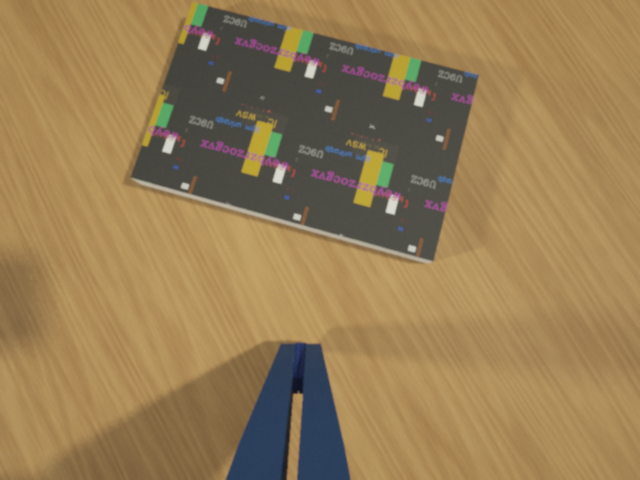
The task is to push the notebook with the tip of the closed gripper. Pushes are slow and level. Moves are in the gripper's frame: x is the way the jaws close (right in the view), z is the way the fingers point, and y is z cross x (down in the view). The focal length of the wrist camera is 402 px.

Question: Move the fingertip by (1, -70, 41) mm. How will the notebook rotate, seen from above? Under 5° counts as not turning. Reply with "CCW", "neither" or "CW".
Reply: neither
